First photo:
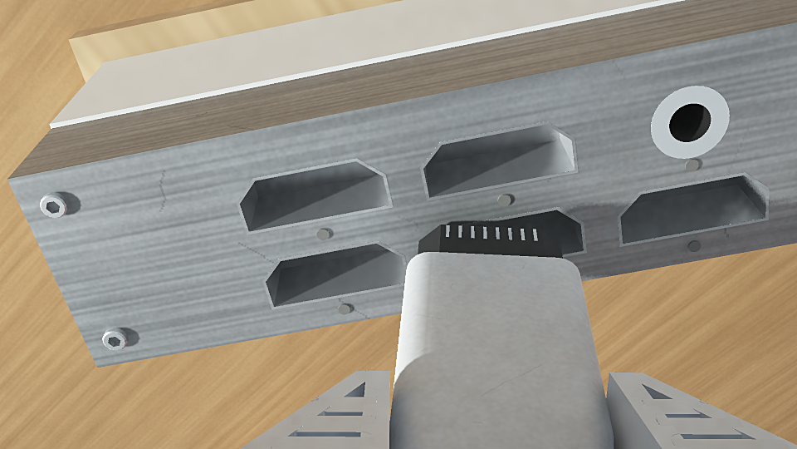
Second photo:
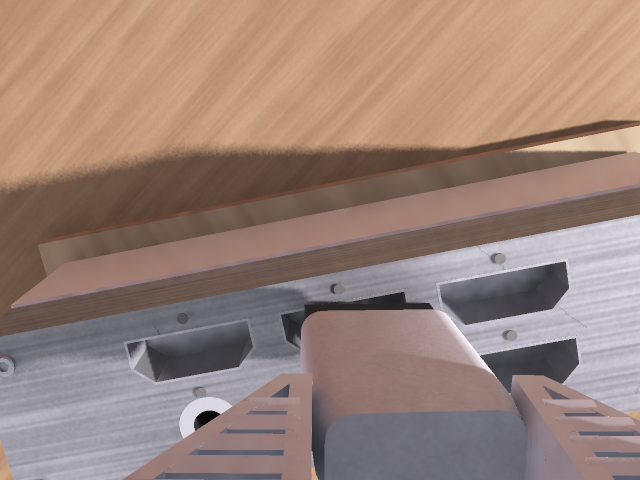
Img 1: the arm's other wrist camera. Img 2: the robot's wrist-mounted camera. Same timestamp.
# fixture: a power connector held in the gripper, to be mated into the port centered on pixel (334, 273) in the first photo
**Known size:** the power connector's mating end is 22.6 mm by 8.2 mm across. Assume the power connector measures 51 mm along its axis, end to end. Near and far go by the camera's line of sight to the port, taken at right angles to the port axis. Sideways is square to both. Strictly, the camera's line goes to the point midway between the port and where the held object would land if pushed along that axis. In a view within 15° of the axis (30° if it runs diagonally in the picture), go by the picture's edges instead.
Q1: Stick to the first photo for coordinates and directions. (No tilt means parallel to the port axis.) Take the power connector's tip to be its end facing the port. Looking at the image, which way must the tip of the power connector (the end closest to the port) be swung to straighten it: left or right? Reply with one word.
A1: left
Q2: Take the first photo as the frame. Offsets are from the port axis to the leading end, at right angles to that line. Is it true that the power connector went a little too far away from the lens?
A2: No
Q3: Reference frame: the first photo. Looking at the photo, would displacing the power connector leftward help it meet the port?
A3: Yes
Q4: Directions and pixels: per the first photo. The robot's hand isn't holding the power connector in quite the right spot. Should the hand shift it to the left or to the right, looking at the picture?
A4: It should shift it to the left.
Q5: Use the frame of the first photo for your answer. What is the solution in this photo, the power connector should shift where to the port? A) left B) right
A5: A
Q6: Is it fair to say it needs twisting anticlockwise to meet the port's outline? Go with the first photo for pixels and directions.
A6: Yes
